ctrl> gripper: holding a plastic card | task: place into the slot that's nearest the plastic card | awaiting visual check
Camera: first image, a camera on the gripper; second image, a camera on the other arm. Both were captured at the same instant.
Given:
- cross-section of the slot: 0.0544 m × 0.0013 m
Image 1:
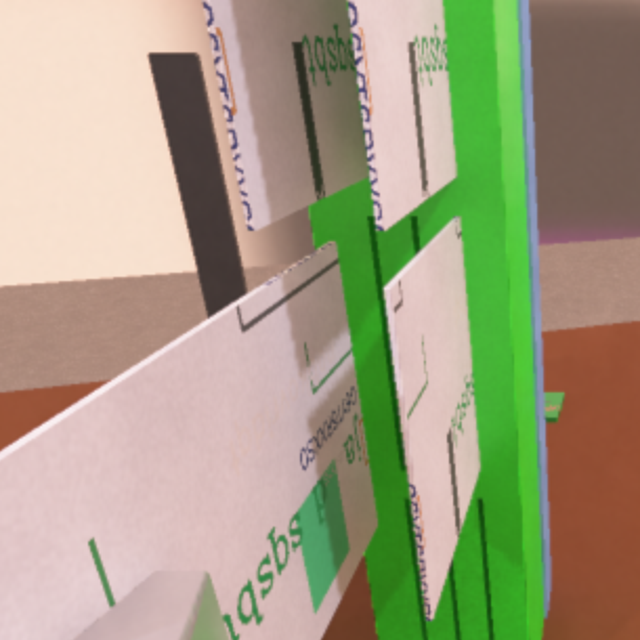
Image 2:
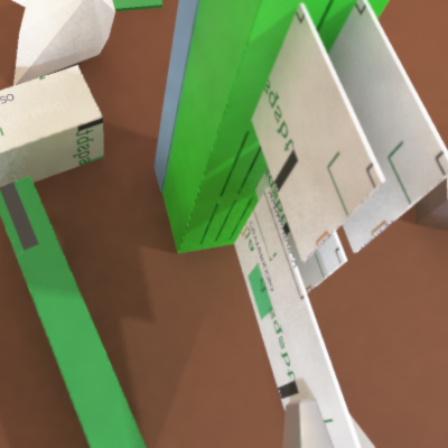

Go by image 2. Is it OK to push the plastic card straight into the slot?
Yes. It's lined up and straight, so push it straight in.
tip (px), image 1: [356, 394]
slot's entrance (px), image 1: [388, 352]
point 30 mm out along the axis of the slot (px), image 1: [343, 412]
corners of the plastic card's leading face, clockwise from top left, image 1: [331, 249], [337, 249], [377, 517], [372, 517]
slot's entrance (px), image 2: [233, 167]
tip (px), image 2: [249, 218]
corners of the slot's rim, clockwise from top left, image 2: [245, 133], [249, 132], [222, 195], [219, 195]
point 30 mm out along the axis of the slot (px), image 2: [255, 237]
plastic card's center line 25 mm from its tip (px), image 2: [269, 281]
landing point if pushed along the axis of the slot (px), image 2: [233, 167]
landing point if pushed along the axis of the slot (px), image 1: [388, 352]
